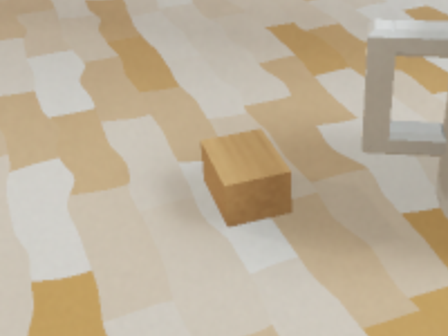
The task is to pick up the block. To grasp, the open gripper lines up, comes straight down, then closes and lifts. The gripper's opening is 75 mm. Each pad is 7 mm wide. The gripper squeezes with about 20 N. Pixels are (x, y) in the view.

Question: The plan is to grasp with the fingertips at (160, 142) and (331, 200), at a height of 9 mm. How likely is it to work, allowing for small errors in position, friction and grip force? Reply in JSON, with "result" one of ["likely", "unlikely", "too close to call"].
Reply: {"result": "too close to call"}
